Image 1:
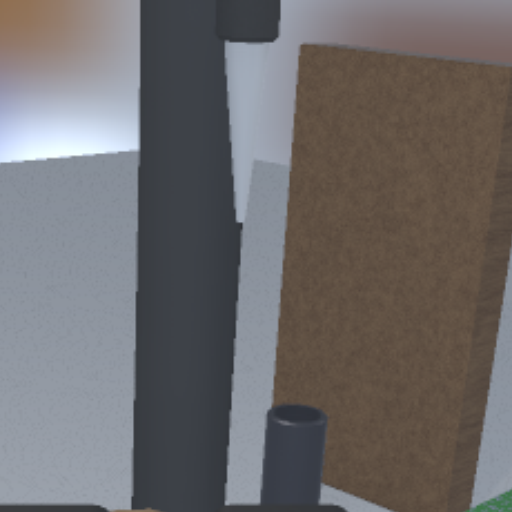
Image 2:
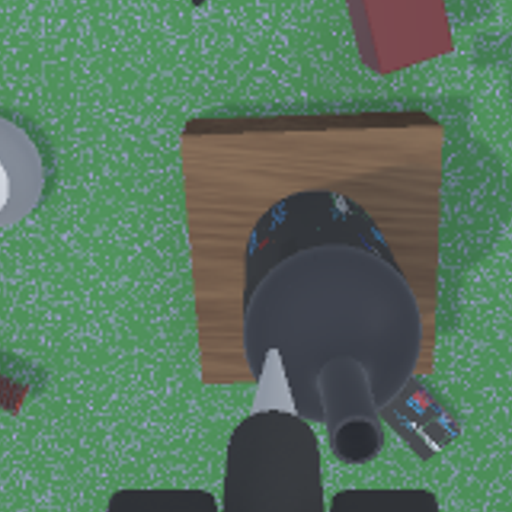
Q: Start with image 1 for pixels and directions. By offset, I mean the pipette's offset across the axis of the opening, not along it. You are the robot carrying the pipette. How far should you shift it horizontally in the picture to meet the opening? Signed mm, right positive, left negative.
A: +15.3 mm
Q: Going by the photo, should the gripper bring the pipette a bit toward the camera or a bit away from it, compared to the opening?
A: A bit toward the camera, 35.1 mm.
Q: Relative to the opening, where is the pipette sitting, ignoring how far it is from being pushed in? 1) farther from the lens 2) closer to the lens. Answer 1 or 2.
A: 1
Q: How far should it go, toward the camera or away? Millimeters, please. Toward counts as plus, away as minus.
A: +35.1 mm
